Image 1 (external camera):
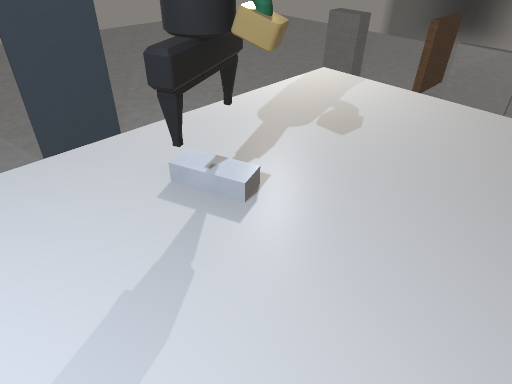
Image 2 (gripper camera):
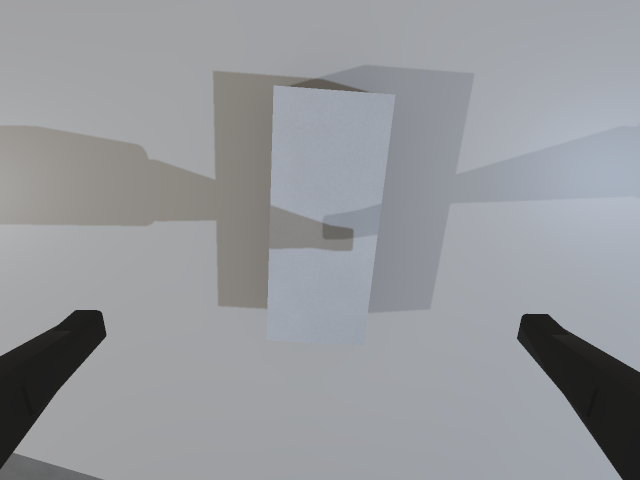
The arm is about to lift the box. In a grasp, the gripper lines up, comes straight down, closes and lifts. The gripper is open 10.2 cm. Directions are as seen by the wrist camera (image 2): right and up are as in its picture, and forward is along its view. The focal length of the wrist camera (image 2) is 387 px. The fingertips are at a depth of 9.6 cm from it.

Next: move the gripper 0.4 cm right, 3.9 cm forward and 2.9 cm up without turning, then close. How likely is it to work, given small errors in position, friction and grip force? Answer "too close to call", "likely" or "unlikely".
too close to call

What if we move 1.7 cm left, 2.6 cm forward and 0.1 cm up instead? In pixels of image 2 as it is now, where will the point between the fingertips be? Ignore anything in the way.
(261, 305)

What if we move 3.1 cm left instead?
(186, 325)

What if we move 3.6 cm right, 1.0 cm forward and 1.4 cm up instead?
(443, 266)
